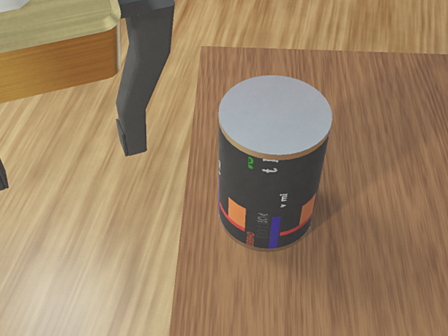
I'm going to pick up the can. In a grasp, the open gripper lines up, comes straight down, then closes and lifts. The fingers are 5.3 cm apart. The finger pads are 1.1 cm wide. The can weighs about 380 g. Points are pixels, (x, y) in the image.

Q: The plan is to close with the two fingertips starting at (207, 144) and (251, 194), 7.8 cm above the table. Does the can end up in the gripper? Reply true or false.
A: false
